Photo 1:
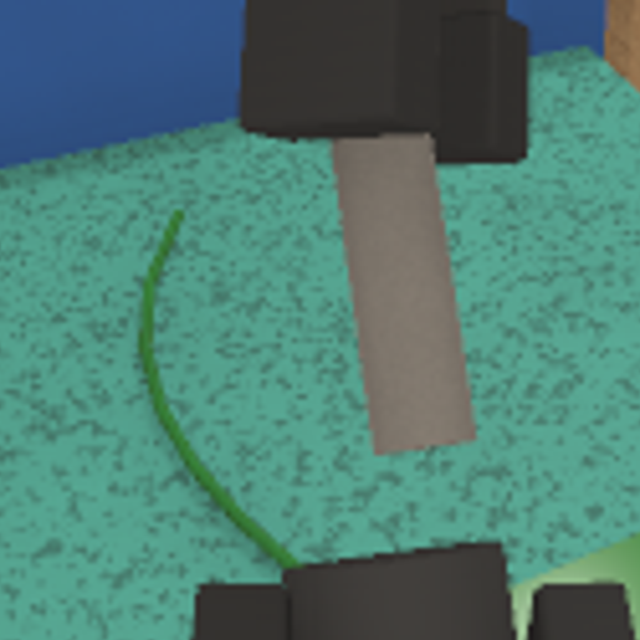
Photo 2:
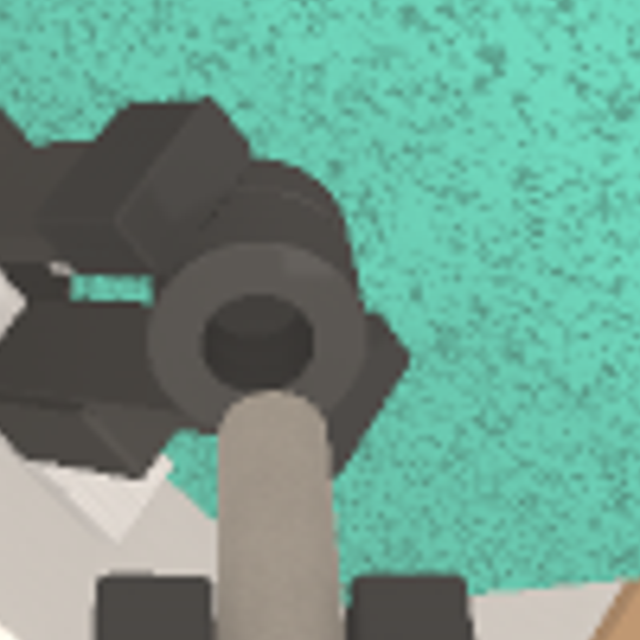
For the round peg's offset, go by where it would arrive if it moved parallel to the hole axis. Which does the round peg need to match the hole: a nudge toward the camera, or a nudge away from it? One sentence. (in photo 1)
It needs a nudge away from the camera.

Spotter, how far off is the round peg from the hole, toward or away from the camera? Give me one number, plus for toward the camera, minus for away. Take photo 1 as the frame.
+1.6 mm

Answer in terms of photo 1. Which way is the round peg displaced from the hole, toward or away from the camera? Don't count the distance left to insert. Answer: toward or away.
toward

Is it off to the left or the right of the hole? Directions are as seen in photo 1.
right

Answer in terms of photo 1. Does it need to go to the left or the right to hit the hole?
left
